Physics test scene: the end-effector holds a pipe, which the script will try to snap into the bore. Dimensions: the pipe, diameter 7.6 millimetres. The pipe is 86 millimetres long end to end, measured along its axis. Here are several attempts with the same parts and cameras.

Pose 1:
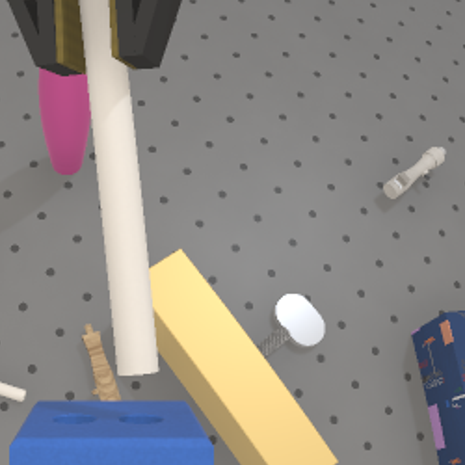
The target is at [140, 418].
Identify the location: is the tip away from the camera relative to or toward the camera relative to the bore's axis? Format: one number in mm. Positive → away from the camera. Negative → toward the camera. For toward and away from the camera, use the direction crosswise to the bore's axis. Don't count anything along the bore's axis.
-1.8
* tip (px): [138, 372]
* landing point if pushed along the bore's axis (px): [137, 420]

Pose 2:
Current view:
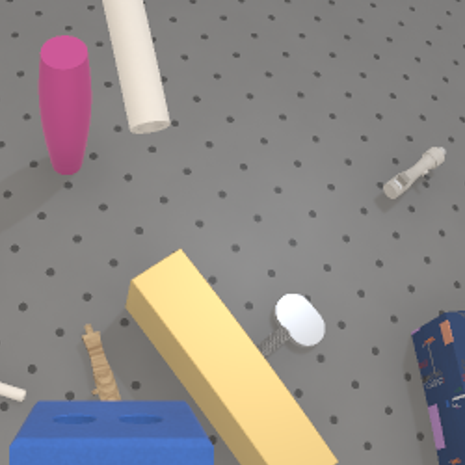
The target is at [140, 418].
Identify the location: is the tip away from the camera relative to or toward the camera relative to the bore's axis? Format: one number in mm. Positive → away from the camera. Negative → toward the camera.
1.1
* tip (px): [150, 127]
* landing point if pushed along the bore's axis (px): [148, 417]

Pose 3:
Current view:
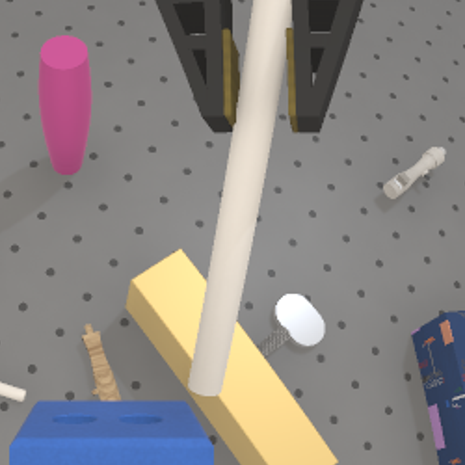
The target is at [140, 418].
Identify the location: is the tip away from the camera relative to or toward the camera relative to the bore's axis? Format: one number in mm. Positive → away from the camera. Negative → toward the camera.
23.8
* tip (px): [204, 387]
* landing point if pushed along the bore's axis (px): [204, 398]

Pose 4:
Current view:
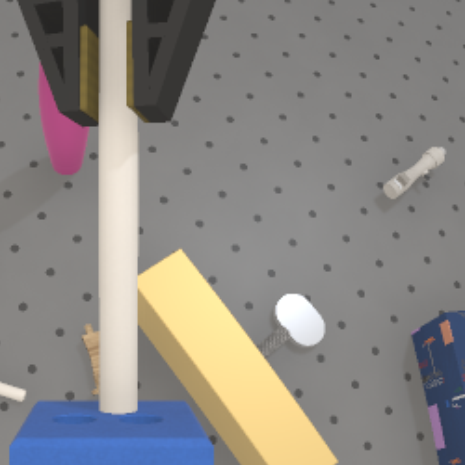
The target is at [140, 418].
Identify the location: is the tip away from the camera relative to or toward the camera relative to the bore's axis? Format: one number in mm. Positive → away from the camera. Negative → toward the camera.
7.9
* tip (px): [118, 409]
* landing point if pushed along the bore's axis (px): [118, 410]

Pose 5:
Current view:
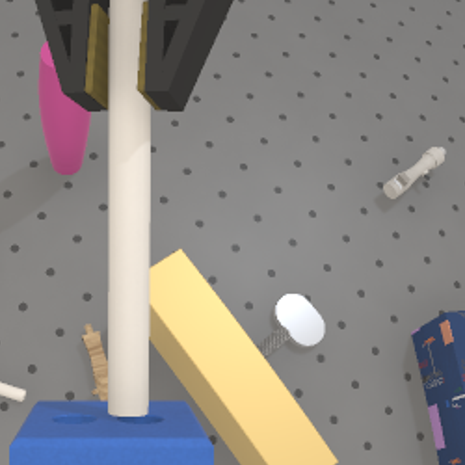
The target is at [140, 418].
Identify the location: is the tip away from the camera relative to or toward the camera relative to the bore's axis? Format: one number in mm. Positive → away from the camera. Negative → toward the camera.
0.3
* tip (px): [128, 412]
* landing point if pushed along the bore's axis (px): [128, 418]

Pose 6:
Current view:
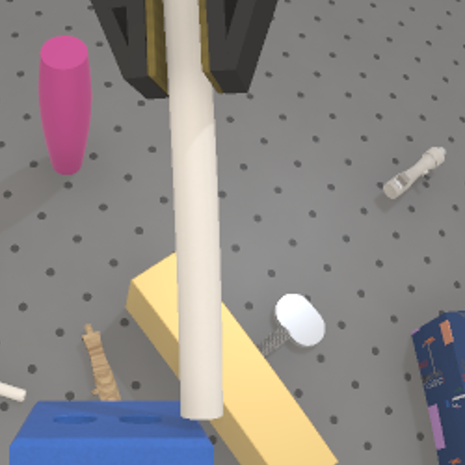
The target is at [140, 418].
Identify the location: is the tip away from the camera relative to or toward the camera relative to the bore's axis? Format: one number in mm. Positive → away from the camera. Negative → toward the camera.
-5.7
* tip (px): [201, 414]
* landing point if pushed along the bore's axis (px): [201, 426]

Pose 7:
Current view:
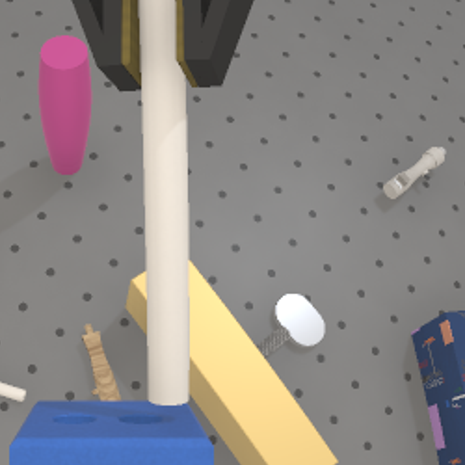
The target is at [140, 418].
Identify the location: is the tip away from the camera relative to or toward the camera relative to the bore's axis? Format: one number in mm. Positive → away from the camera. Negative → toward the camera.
-1.5
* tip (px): [168, 399]
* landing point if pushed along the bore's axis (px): [168, 420]

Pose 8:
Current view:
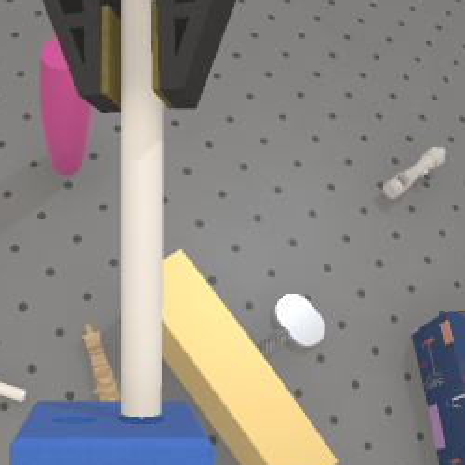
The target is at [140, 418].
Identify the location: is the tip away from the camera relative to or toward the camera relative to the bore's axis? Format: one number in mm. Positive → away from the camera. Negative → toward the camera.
0.0
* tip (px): [140, 412]
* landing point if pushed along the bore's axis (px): [140, 418]
